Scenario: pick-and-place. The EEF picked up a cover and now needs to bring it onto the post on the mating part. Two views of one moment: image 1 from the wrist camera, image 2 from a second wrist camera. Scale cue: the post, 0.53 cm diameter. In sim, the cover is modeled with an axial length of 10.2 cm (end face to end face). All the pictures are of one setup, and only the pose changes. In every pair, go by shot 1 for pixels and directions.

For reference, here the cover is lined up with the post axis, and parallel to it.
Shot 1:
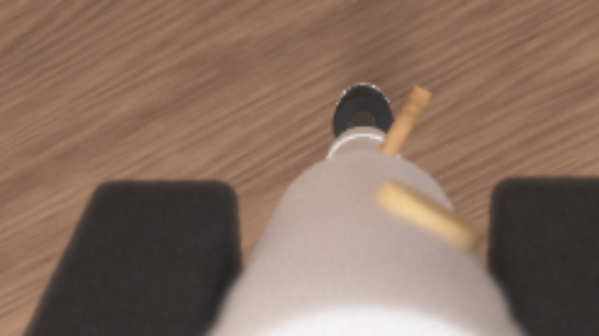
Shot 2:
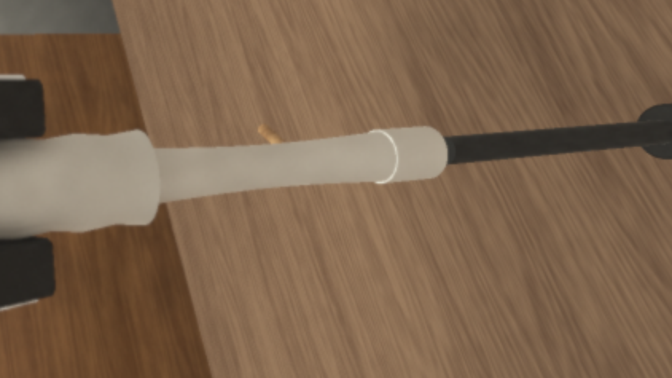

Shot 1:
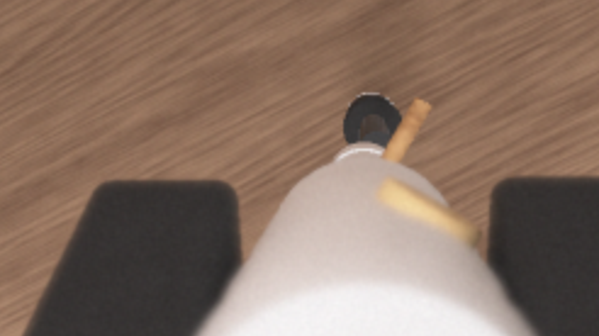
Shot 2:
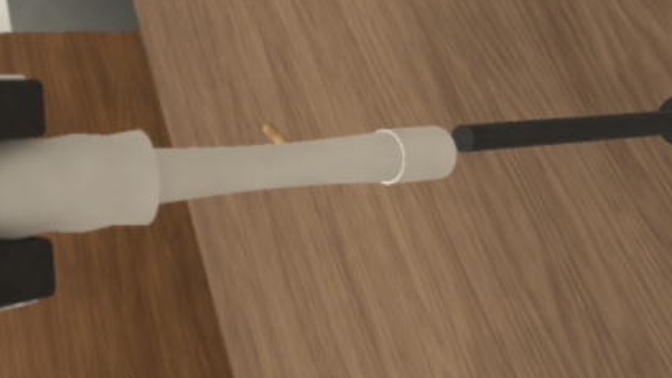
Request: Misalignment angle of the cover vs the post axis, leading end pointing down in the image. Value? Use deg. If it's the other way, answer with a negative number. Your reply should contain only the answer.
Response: 0.0
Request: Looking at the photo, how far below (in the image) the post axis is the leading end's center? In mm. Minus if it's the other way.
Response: +3.0
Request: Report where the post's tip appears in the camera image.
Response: [377, 150]
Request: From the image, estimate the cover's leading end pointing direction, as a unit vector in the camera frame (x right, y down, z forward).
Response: [0.02, -0.12, 0.99]

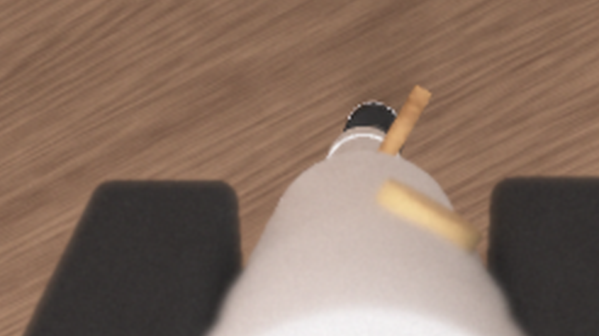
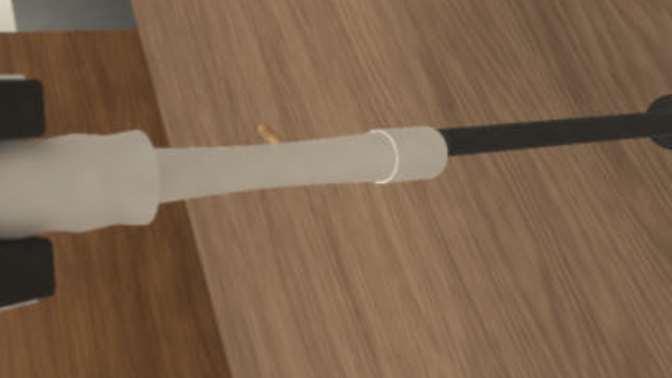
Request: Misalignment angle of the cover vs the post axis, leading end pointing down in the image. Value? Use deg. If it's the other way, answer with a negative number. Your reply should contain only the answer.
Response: -2.1
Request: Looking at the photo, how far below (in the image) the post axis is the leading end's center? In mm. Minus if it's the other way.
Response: -0.1
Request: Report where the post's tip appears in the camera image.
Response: [374, 161]
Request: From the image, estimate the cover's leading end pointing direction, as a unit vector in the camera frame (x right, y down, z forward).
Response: [0.02, -0.15, 0.99]

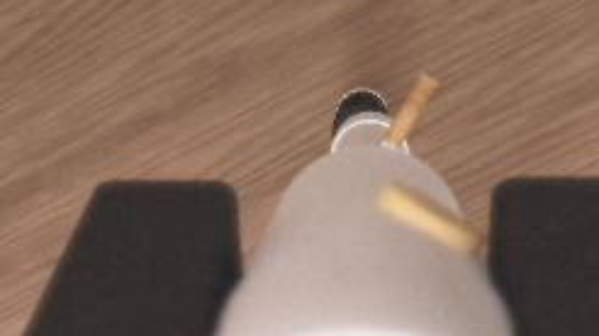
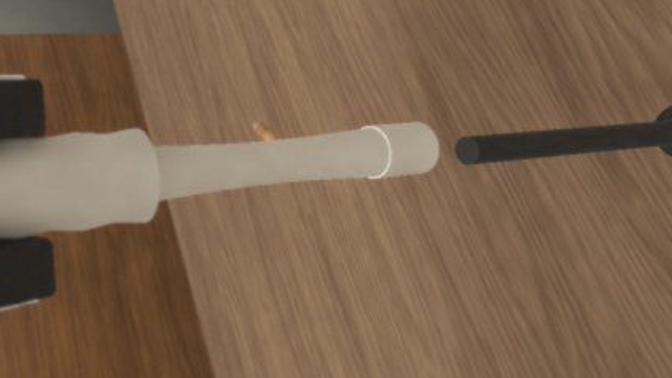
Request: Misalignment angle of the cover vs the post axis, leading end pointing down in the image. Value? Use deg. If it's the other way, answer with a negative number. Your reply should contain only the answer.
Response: -1.1
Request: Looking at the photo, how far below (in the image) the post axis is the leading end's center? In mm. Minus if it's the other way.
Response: -4.1
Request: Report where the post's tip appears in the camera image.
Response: [362, 171]
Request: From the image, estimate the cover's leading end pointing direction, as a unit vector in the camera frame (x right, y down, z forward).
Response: [0.03, -0.17, 0.98]

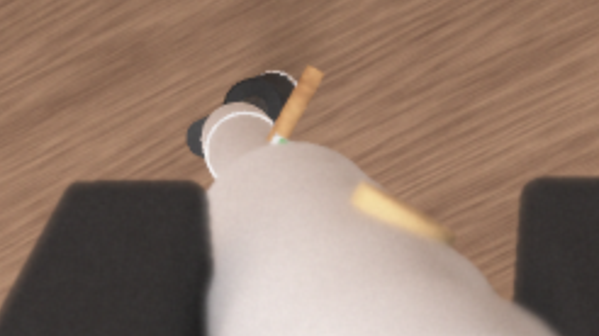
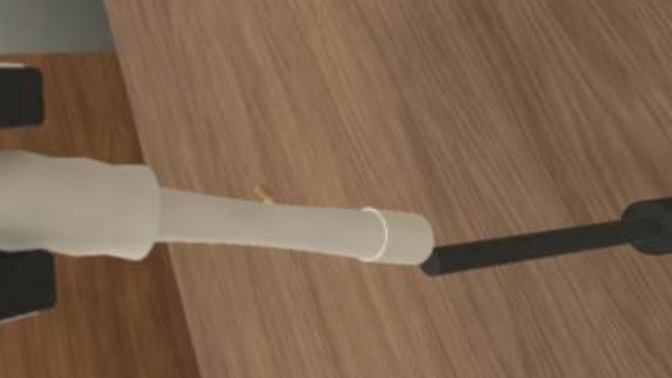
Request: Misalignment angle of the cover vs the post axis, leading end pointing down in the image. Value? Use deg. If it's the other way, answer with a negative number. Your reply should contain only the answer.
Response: -2.4
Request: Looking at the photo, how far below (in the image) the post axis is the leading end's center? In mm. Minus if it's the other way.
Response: -0.2
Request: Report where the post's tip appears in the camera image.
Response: [205, 138]
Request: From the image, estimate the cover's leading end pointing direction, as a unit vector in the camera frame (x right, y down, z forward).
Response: [-0.17, -0.19, 0.97]

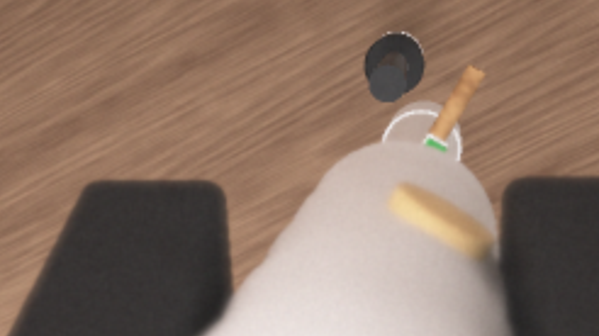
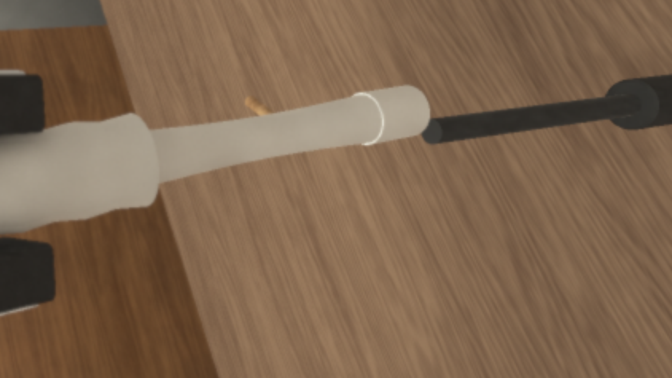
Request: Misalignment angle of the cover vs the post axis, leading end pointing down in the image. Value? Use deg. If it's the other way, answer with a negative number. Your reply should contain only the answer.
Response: -1.3
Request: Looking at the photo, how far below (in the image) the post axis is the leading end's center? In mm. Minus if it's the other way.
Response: +6.2
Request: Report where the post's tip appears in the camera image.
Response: [387, 83]
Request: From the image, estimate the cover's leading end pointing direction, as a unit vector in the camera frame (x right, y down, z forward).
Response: [0.11, -0.19, 0.98]
